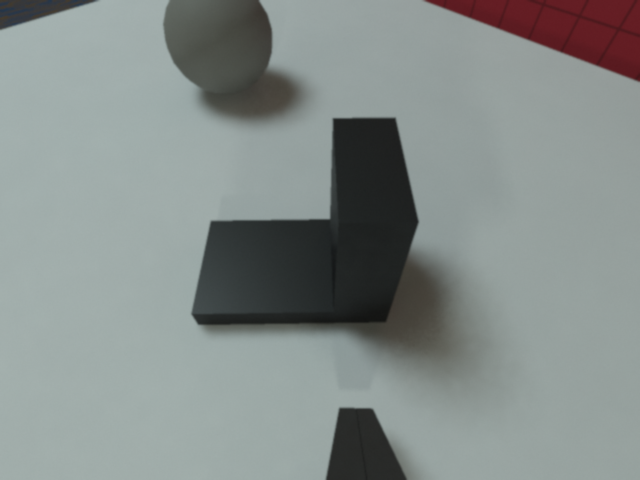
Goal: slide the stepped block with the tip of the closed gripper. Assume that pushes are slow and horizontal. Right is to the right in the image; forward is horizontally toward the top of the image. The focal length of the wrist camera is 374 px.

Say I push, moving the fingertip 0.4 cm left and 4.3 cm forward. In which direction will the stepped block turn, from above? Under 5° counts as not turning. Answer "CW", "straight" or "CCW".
straight
